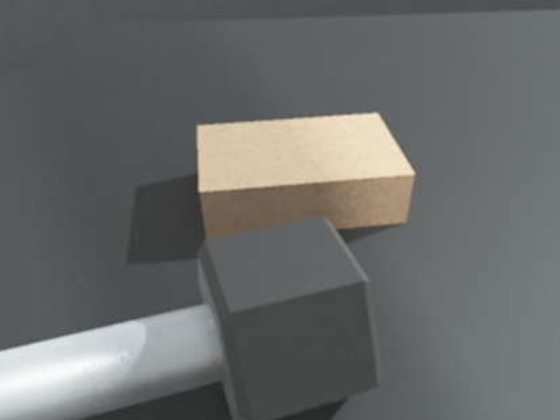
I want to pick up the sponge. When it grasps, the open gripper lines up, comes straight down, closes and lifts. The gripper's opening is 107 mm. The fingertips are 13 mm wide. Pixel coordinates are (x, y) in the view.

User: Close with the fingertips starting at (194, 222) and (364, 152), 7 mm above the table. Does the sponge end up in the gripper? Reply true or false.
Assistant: false
